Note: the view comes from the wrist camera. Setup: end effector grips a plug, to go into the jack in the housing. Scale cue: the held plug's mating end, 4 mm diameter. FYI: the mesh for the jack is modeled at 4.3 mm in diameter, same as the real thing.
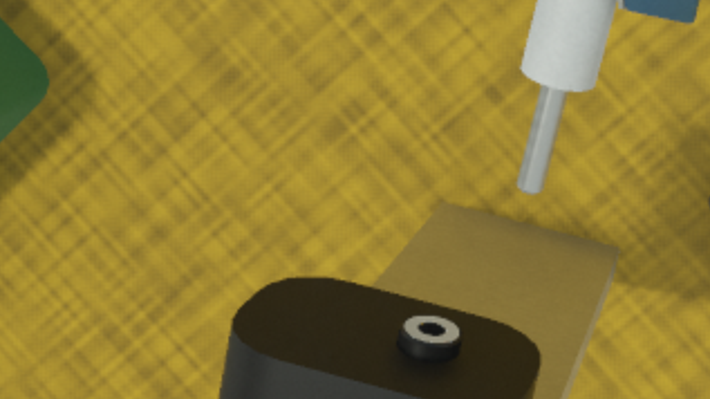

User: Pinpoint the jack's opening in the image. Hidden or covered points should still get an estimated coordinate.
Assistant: (432, 329)
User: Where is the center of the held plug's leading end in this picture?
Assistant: (529, 189)
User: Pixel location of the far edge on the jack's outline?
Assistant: (433, 322)
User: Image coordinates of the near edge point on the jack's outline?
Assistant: (430, 335)
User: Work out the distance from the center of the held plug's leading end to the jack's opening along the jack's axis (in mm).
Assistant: 24.9
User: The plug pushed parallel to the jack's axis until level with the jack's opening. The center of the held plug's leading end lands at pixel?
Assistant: (495, 346)
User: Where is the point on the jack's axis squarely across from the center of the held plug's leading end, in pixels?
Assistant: (464, 173)
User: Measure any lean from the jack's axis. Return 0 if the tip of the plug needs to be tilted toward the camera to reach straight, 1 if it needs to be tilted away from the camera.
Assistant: 0
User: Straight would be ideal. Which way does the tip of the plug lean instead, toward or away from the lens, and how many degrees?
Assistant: Away from the lens, 4°
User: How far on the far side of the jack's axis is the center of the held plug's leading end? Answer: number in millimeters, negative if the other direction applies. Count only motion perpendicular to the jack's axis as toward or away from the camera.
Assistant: -1.7
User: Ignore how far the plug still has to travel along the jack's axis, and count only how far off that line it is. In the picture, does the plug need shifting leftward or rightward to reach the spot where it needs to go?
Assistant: It needs shifting leftward.
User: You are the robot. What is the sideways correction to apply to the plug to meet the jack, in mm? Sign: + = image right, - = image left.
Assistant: -9.7 mm
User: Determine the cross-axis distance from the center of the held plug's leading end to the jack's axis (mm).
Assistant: 9.8
